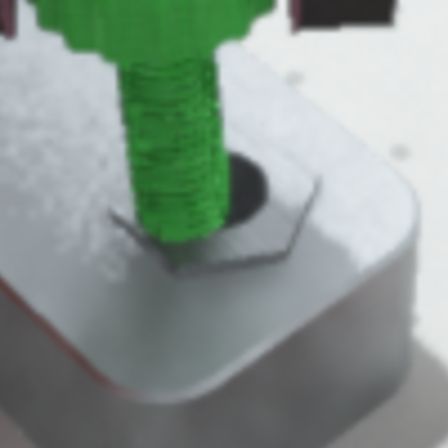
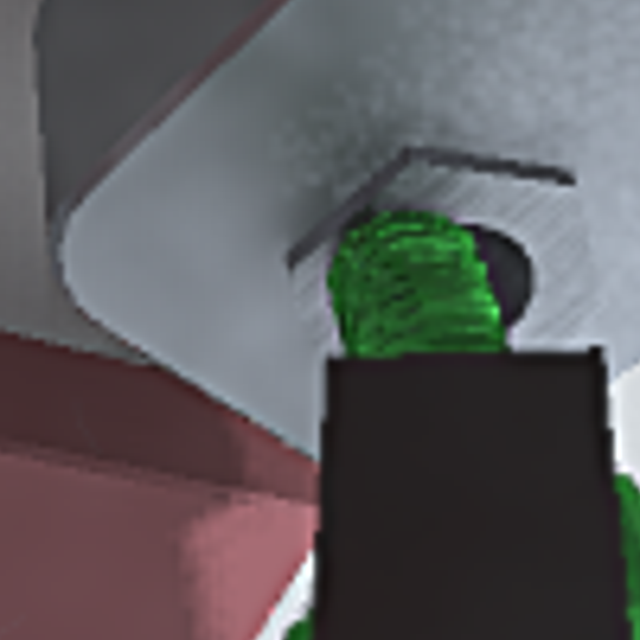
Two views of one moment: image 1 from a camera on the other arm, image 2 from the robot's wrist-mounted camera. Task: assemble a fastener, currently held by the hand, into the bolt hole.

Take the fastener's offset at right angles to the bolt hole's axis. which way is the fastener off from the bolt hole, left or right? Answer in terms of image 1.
left

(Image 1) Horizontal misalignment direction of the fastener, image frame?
left

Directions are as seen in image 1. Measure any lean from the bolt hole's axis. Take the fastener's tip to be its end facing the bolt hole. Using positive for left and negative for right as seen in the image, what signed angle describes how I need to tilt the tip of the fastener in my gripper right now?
2°

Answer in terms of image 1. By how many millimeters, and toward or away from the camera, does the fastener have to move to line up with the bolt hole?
2.4 mm away from the camera.

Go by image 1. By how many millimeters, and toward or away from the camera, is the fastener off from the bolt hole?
2.4 mm toward the camera.

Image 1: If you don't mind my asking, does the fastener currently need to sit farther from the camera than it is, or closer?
farther
